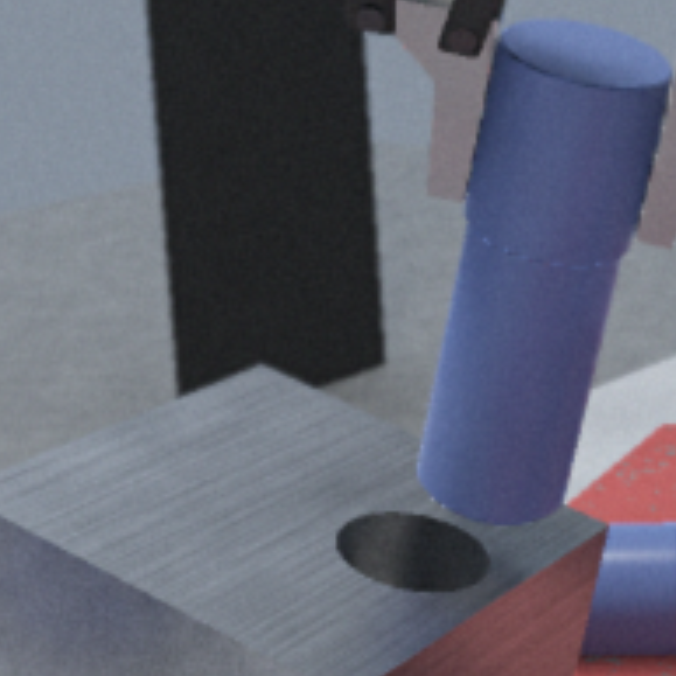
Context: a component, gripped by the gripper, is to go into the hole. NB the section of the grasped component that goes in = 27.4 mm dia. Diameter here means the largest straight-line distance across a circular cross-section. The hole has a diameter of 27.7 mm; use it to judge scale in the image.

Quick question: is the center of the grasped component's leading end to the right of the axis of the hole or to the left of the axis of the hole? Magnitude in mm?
right, 11 mm
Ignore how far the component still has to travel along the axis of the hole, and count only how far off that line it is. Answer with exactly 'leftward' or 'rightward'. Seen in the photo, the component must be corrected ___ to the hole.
leftward
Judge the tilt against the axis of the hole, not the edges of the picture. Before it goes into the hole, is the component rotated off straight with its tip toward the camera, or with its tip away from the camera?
It's rotated with its tip away from the camera.
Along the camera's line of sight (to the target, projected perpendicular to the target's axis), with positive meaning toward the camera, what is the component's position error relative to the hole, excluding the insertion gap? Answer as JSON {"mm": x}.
{"mm": -12}
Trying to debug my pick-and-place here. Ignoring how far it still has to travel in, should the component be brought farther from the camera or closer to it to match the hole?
Closer
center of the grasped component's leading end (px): [490, 487]
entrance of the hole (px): [413, 551]
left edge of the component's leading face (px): [424, 473]
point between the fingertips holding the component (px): [552, 206]
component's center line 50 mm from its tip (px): [544, 242]
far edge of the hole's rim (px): [422, 515]
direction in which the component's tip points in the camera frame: [-0.22, 0.90, 0.37]
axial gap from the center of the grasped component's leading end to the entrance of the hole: 9 mm
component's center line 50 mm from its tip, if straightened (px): [545, 232]
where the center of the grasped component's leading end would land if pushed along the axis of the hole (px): [480, 532]
